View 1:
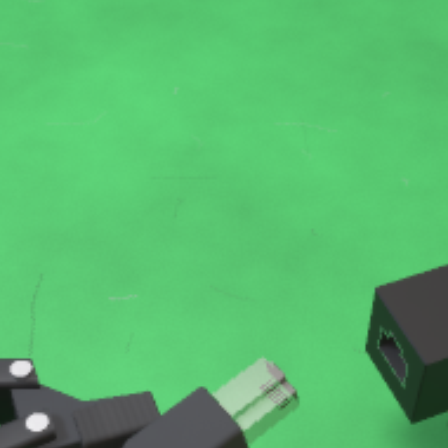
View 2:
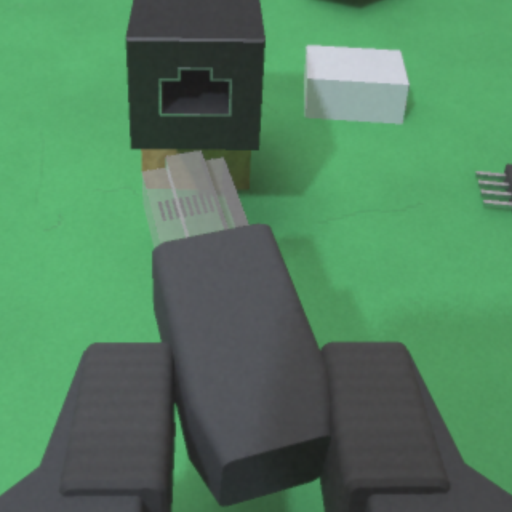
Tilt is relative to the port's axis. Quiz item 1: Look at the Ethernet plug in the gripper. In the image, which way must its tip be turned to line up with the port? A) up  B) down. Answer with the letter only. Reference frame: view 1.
B
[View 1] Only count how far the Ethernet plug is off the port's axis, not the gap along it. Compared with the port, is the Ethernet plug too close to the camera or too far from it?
Too close
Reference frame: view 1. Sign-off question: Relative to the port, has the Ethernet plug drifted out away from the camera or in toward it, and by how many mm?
In toward the camera, 1.9 mm
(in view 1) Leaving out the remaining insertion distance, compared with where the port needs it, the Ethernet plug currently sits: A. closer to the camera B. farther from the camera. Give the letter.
A
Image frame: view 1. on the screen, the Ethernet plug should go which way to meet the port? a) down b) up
a
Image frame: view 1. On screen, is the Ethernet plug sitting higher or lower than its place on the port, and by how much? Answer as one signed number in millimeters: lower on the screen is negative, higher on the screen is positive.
+2.9 mm
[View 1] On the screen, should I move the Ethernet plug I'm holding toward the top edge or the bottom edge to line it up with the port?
bottom
